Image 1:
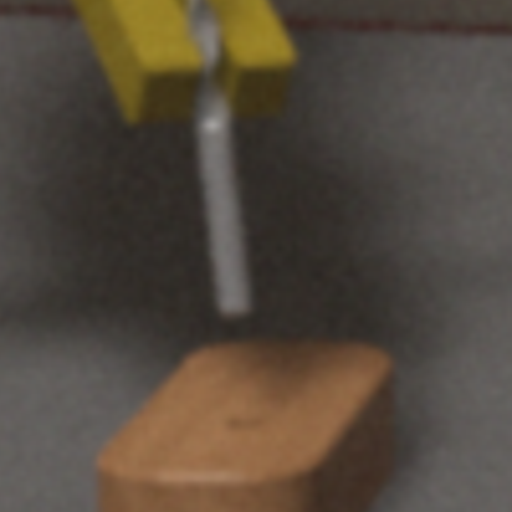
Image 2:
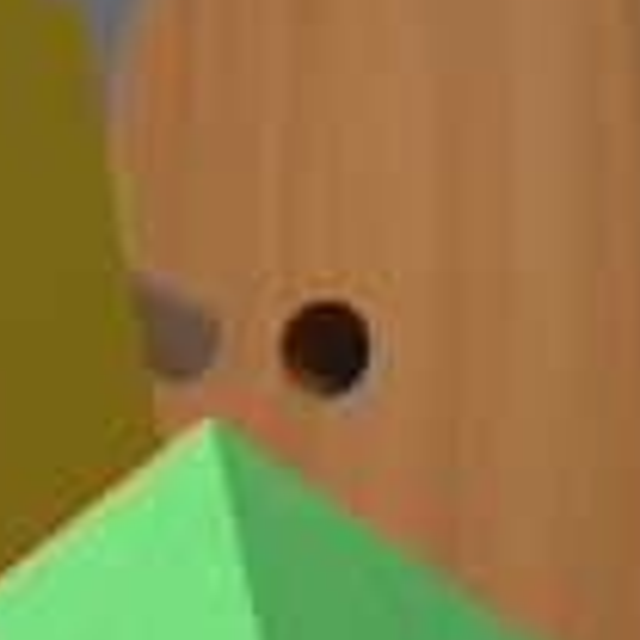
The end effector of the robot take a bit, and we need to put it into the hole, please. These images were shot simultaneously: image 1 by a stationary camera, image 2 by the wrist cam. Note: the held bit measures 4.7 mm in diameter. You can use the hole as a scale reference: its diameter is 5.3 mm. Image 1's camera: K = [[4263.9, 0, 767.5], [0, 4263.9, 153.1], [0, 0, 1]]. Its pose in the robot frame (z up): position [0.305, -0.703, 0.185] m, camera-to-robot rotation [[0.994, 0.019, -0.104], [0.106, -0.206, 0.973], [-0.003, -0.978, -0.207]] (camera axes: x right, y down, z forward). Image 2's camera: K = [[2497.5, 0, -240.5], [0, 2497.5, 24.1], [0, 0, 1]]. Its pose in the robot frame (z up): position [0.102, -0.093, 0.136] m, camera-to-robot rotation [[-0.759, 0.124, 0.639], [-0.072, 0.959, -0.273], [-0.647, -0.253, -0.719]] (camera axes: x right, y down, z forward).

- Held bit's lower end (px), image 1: (236, 311)
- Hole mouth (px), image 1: (244, 423)
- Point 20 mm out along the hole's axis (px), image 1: (240, 290)
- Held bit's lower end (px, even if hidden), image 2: (181, 338)
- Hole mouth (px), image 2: (324, 349)
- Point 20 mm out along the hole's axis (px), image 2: (118, 281)
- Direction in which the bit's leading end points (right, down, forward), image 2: [0.58, 0.31, 0.75]
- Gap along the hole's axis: 16 mm
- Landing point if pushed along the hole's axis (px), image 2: (345, 389)
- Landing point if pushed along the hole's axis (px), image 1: (239, 419)

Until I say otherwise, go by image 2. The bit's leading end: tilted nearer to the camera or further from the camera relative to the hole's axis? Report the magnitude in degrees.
Unclear from this view: somewhere between 14° nearer and 19° further. A closer look or another angle would help.

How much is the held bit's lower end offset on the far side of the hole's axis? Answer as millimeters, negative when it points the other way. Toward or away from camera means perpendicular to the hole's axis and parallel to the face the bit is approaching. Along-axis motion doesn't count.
-2

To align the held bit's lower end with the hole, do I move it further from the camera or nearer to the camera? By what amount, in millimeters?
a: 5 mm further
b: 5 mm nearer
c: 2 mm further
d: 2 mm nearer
c

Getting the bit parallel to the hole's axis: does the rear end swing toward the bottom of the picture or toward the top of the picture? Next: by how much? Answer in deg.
Can't tell exactly from this view: somewhere between 12° up and 17° down. A closer look or another angle would help.

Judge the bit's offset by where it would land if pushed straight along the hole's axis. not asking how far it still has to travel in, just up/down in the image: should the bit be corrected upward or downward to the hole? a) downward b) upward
b

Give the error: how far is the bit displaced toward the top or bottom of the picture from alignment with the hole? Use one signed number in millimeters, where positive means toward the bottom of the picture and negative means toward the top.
+2 mm

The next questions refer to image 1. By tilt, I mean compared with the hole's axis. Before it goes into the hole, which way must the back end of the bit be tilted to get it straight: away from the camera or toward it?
The back end must be tilted 2° away from the camera.

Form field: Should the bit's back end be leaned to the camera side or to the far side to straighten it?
The back end should be leaned 2° to the far side.
